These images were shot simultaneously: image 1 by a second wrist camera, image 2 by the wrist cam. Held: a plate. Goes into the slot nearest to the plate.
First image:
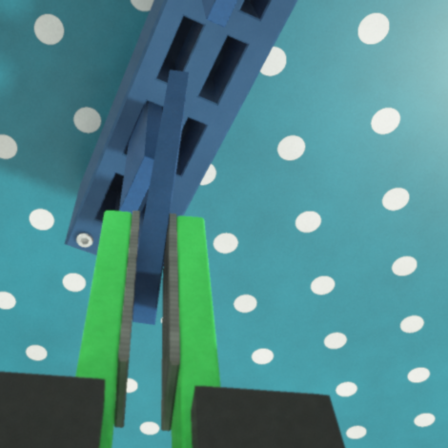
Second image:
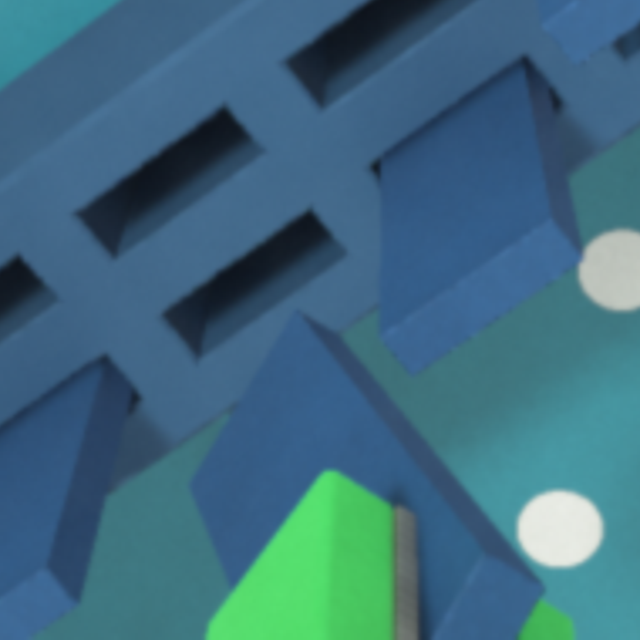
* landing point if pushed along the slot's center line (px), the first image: (175, 64)
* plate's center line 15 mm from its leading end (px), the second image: (298, 468)
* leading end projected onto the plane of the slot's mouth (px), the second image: (281, 264)

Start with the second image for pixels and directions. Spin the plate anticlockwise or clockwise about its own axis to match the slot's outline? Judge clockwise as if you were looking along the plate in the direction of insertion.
clockwise
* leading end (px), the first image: (176, 100)
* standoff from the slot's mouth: 27 mm
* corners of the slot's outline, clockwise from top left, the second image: (160, 316), (310, 210), (348, 256), (198, 361)
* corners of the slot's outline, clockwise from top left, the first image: (183, 16), (203, 25), (175, 86), (156, 78)

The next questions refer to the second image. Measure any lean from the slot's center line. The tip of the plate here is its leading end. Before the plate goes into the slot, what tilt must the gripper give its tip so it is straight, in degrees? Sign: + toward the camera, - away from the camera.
+14°

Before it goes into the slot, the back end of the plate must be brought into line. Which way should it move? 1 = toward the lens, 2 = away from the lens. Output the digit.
2
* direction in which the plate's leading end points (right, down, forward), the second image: [-0.18, -0.01, 0.98]

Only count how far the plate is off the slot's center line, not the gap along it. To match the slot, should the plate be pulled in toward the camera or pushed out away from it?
Pushed out

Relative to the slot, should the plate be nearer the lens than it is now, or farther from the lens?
Farther

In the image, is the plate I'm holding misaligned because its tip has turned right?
No

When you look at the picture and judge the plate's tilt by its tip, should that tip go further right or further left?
The tip should go further right.
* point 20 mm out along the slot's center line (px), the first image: (180, 76)
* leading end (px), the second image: (263, 408)
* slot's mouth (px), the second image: (253, 286)
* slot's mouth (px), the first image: (179, 52)
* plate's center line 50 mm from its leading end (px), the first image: (148, 277)

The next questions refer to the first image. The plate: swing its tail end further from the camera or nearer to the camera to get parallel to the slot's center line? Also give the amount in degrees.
nearer, 17°

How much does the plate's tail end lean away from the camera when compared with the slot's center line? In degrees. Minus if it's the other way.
17

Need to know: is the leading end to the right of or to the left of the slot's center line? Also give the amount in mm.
left, 1 mm

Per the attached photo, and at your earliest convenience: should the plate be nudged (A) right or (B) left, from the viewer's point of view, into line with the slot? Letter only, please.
A
